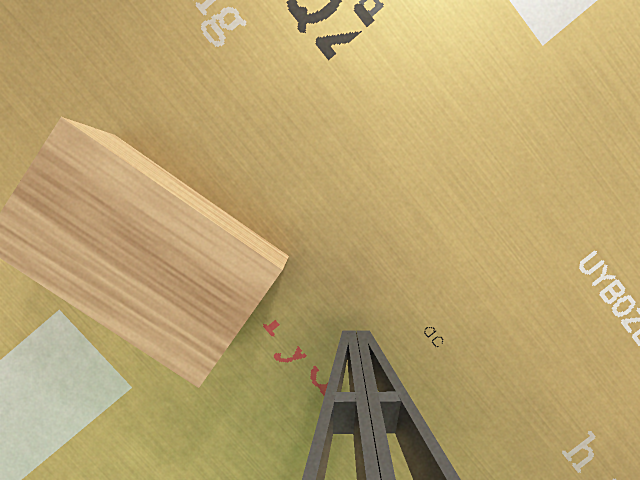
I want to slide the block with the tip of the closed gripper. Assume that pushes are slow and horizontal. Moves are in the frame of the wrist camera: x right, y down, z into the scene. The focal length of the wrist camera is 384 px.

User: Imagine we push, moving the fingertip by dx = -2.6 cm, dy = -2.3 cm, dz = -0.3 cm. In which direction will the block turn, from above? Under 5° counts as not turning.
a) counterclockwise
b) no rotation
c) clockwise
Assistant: a

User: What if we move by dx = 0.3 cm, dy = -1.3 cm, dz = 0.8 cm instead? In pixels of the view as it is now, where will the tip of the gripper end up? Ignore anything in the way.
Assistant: (365, 278)
